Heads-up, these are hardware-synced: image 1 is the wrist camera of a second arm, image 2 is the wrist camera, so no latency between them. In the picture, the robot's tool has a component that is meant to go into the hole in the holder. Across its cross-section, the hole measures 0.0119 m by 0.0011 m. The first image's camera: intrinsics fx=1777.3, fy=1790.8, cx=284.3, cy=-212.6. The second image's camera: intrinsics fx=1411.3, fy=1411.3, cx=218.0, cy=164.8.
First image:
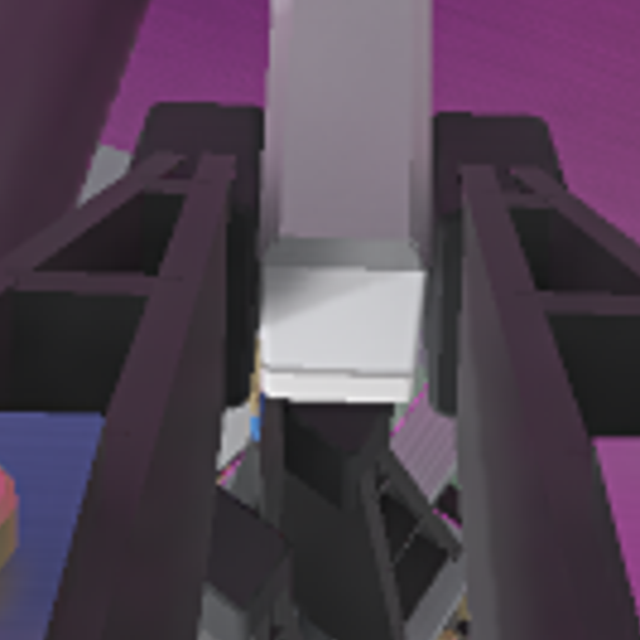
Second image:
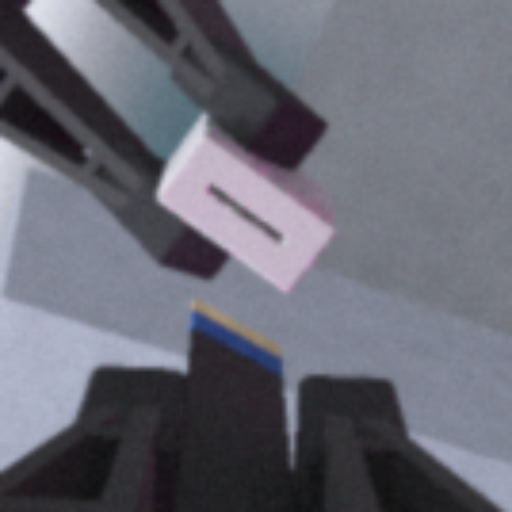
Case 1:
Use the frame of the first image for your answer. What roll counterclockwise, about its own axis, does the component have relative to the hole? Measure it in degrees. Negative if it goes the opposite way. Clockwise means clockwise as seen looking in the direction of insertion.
6.0
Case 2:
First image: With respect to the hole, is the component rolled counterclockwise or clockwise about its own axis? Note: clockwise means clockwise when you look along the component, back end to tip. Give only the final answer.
Counterclockwise
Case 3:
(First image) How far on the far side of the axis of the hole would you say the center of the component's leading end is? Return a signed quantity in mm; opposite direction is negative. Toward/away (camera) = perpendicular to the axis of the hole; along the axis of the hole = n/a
3.9
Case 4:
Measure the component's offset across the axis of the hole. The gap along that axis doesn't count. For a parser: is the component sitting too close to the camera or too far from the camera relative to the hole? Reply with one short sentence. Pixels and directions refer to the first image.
It is too far from the camera.
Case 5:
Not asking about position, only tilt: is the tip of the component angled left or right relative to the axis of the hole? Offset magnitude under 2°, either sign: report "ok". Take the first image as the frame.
ok
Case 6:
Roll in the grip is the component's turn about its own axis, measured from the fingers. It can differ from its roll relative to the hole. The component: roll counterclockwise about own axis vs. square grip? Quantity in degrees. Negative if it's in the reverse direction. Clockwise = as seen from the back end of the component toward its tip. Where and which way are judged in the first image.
-28.1
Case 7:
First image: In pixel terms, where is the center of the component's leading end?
(262, 335)
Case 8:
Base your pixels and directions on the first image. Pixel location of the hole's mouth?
(342, 261)
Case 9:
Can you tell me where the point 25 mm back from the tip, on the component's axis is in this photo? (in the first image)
(269, 432)
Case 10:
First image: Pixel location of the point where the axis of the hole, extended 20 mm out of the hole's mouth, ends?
(337, 362)
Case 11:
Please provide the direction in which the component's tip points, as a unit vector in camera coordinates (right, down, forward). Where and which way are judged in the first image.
[-0.02, -0.62, -0.78]
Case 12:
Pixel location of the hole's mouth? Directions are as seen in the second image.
(247, 214)
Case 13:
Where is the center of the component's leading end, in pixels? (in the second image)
(236, 325)
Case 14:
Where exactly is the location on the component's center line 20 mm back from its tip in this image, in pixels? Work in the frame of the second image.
(237, 385)
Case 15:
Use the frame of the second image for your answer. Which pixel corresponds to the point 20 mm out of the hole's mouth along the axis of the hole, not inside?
(246, 252)
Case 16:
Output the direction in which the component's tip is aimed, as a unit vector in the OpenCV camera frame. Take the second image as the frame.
[0.01, -0.19, 0.98]
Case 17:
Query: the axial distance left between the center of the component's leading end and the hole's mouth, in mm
23.8 mm
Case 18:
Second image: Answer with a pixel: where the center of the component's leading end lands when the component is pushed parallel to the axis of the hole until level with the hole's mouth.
(239, 270)
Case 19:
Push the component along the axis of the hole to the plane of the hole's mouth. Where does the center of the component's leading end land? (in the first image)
(257, 213)
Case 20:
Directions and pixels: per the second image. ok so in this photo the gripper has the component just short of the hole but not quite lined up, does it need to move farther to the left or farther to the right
farther to the right
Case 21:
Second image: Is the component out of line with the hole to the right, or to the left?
left
